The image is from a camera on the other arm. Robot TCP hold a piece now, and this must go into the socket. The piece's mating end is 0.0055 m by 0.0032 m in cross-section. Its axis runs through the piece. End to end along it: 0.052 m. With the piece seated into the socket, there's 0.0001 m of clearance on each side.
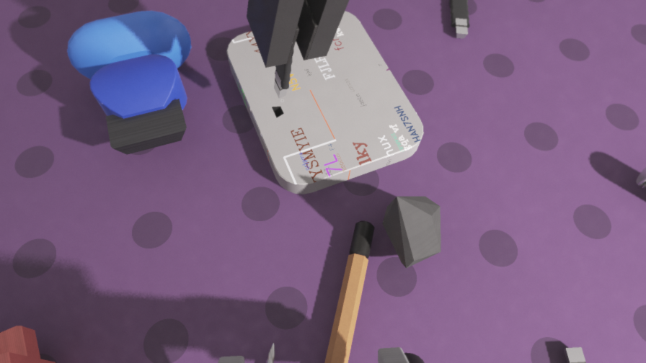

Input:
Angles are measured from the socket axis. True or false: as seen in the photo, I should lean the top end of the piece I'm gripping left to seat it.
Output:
True
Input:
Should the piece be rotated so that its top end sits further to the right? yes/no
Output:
no
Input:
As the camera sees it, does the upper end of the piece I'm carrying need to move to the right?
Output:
No
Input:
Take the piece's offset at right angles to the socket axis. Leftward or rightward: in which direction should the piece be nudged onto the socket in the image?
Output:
Leftward
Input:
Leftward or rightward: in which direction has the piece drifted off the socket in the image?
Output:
Rightward
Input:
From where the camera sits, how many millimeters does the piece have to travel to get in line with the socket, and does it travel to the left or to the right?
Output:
1.4 mm, to the left
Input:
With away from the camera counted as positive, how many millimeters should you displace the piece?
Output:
3.2 mm
